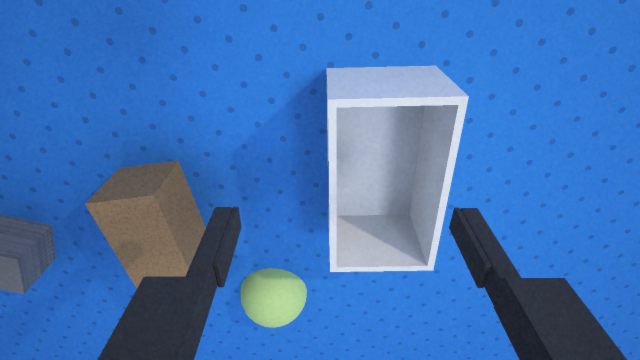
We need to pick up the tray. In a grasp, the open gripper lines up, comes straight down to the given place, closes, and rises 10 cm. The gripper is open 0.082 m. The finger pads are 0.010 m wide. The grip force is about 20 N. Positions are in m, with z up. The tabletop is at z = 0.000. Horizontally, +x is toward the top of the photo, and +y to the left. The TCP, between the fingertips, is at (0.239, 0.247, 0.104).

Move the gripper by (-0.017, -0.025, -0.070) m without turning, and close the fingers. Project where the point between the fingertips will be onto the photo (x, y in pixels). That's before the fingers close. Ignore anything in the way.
(380, 165)

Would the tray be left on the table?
No

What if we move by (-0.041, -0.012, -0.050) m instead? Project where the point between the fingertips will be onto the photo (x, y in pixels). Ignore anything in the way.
(358, 220)

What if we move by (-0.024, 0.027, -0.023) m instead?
(284, 226)

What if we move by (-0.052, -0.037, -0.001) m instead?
(419, 302)

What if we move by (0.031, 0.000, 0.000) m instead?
(349, 144)

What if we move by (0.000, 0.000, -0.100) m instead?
(336, 118)

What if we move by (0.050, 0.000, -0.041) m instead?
(344, 60)

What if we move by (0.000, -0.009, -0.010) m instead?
(366, 202)

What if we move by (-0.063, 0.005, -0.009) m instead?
(329, 304)
